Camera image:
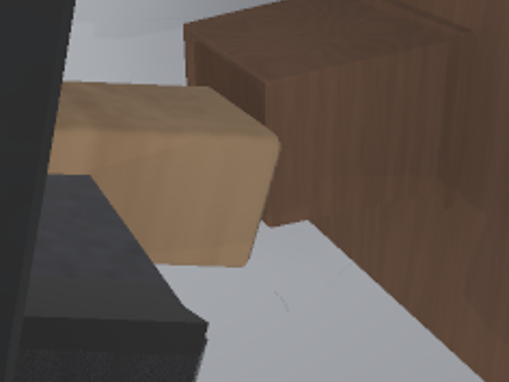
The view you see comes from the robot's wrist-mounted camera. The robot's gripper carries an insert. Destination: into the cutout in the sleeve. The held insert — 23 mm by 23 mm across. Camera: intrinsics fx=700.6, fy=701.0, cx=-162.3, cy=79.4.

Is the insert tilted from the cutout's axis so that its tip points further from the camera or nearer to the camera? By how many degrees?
further, 9 degrees

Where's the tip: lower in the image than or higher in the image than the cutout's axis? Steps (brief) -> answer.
Tip at [228, 172], cutout at [222, 120]
Gap along the axis ≈ 6.1 mm
Pushed straight in, it lands at [266, 164]
Its miss has a component of 53.2 px toward the bottom of the picture
Scale that way ≈ 5.93 px/mm
Offset = 53.2 / 5.93 = 9.0 mm
Answer: lower

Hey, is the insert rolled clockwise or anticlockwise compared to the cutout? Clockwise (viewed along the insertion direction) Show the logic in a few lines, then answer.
Across its tip, its midline runs from [214, 227] to [244, 114]
Matched to the cutout, that would run from [212, 225] to [246, 116]
So it's rolled about 3° anticlockwise
Answer: anticlockwise

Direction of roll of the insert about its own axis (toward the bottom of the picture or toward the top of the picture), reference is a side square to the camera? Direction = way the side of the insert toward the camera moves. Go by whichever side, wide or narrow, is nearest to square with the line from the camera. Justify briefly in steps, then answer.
Across its tip, its midline runs from [214, 227] to [244, 114]
Square to the camera, that would run from [230, 237] to [227, 109]
So it's rolled about 26° toward the bottom of the picture
Answer: down

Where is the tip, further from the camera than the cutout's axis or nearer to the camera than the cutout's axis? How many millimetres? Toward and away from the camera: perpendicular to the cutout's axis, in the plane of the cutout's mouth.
nearer, 10.7 mm

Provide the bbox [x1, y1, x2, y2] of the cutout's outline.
[187, 38, 260, 210]

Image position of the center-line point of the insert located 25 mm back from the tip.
[78, 166]

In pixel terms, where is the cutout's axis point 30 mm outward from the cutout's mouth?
[58, 156]

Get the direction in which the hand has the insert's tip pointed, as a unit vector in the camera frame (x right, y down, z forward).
[1.00, 0.04, 0.02]
